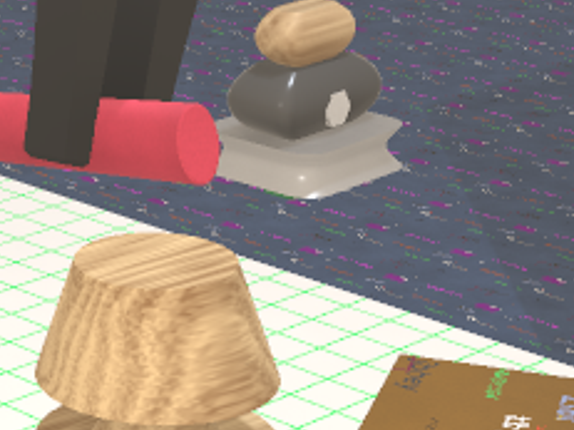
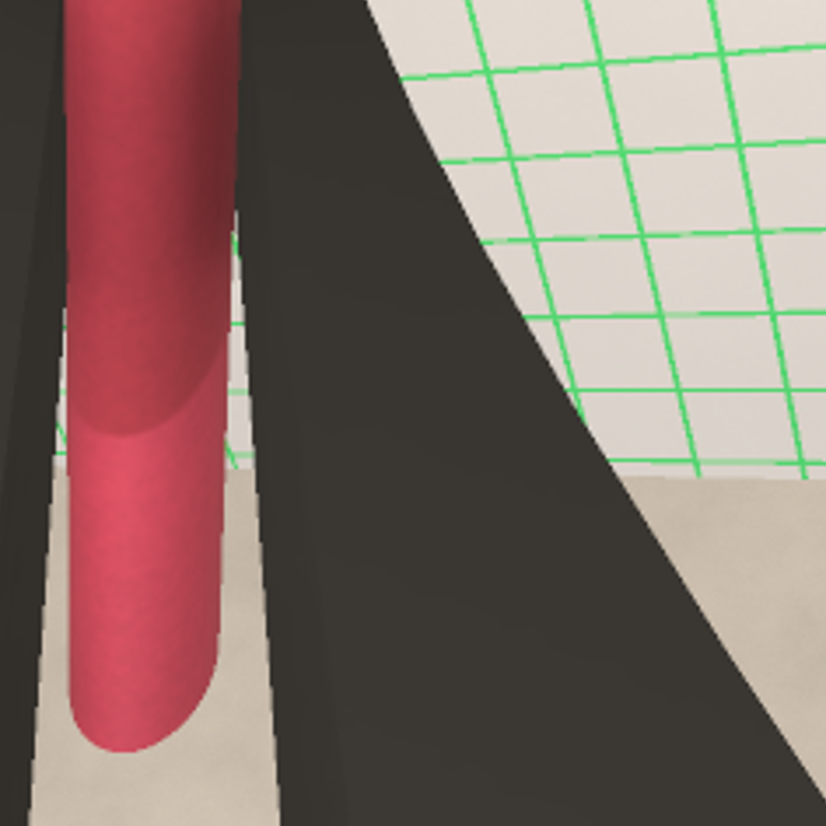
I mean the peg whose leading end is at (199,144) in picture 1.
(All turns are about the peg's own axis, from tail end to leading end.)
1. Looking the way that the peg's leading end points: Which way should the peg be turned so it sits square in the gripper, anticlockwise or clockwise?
anticlockwise
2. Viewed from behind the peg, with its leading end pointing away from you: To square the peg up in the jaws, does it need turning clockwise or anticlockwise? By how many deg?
16° anticlockwise
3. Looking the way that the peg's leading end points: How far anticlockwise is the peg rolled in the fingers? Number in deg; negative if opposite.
-16
